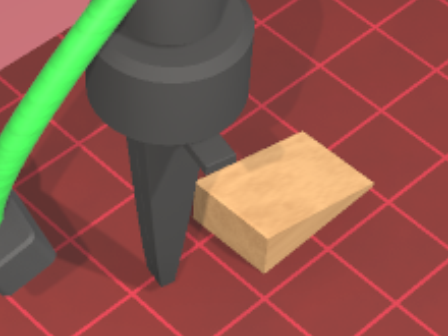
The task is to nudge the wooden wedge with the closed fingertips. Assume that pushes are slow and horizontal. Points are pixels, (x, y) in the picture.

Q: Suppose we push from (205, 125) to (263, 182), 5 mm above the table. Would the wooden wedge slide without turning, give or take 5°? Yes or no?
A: No
